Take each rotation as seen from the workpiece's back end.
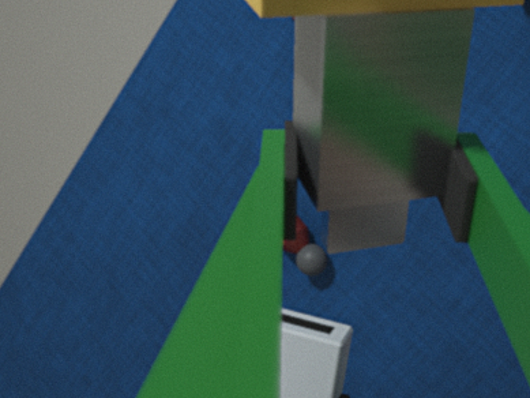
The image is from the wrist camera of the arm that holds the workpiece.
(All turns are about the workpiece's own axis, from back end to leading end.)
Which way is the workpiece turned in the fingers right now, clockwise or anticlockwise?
Anticlockwise
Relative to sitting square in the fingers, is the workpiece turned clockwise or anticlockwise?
Anticlockwise
